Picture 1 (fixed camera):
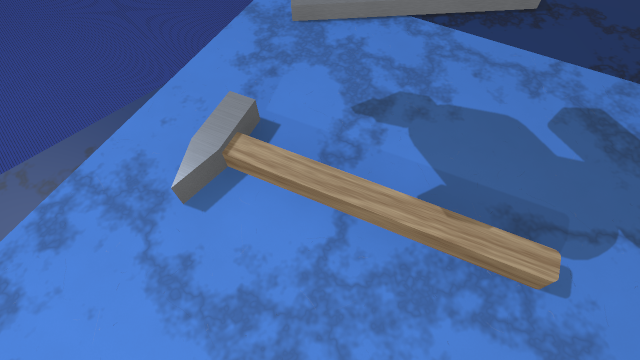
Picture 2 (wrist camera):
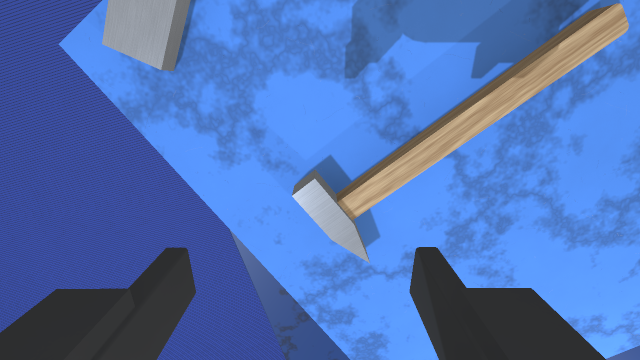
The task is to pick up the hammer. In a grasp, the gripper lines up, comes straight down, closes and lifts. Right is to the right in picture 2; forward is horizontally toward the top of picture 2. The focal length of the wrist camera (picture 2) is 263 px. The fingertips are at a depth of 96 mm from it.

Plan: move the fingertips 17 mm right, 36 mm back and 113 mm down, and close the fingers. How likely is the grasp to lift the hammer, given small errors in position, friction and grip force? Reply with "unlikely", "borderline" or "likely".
likely

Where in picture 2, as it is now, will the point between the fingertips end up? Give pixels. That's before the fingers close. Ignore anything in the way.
(332, 214)
